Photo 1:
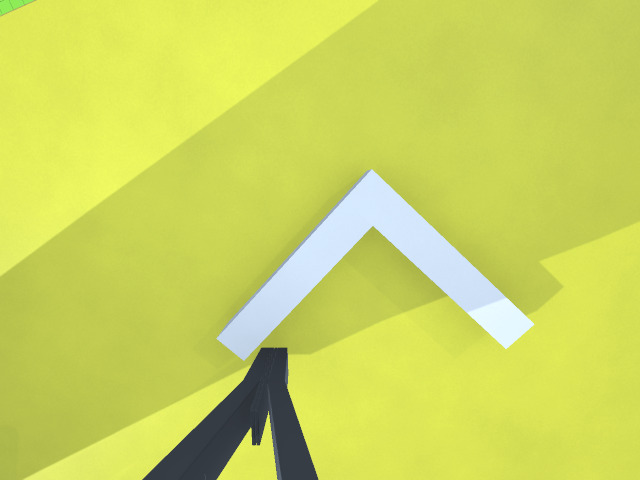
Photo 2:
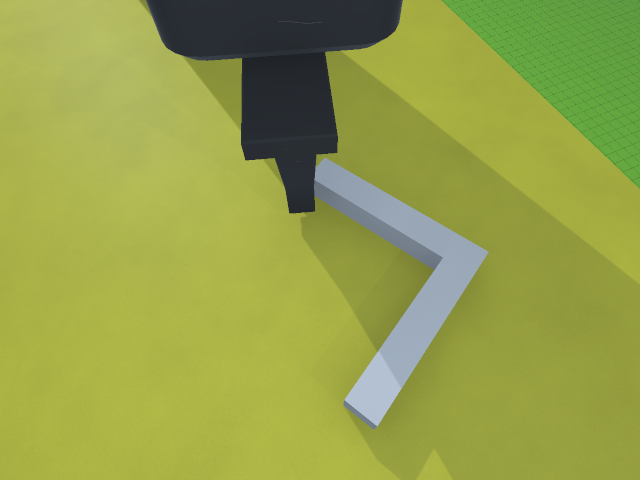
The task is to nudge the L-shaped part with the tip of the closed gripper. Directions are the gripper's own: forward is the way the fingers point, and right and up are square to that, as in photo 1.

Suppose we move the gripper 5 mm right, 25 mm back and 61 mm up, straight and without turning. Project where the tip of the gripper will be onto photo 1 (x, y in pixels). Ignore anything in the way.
[269, 233]

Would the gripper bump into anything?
Yes
